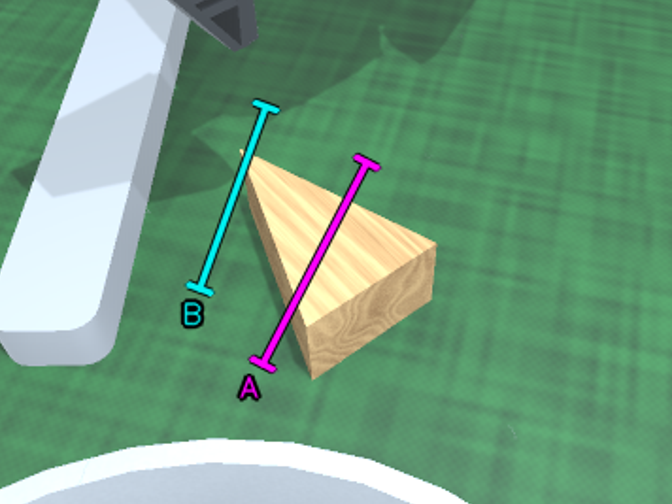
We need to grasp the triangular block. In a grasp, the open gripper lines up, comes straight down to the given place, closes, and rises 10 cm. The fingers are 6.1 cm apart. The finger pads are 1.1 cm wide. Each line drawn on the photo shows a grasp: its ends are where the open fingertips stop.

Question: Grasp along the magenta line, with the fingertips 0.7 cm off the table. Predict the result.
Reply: It's held firmly, and lifts cleanly.
